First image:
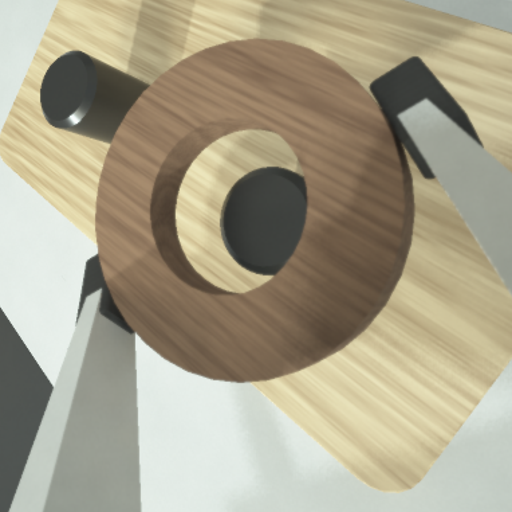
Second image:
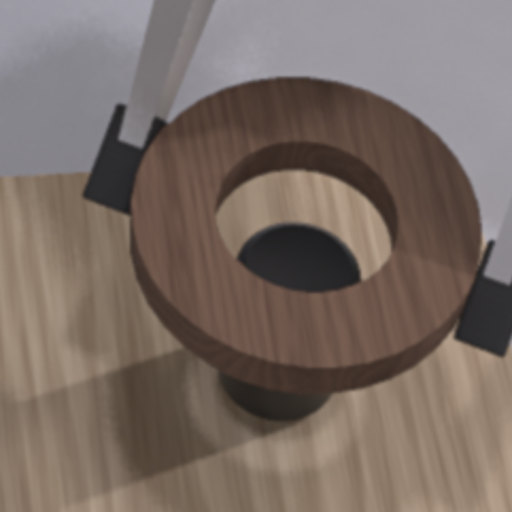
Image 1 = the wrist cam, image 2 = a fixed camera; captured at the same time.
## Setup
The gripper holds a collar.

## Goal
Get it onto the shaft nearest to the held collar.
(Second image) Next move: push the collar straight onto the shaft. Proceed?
Yes. It's lined up and straight, so push it straight on.
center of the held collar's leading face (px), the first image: [243, 210]
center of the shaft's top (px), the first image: [263, 219]
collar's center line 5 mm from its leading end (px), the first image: [232, 207]
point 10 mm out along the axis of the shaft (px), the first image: [242, 215]
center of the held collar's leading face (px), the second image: [301, 244]
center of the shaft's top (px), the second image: [299, 269]
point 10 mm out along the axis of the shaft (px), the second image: [305, 239]
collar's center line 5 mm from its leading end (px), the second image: [304, 228]
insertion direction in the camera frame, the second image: [-0.05, 0.62, 0.78]
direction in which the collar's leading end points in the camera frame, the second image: [-0.04, 0.63, 0.78]
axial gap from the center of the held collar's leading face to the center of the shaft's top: 0.95 cm
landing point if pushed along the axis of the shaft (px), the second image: [295, 272]
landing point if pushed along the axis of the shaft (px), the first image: [263, 214]
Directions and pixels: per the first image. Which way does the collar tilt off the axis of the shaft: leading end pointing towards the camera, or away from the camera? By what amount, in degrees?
away, 0.4°
